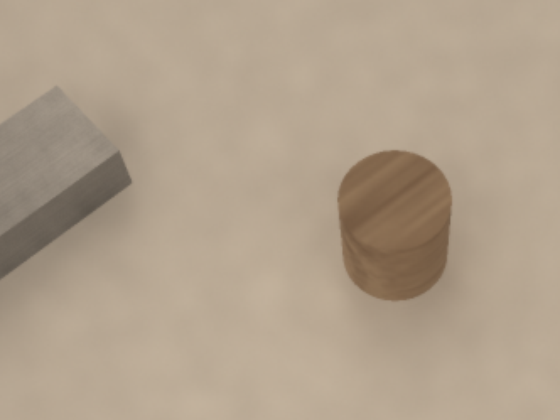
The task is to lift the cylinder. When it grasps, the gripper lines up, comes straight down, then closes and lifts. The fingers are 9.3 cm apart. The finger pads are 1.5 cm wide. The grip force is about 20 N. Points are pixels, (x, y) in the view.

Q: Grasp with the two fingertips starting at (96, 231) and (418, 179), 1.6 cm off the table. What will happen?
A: A finger hits the cylinder on the way in.
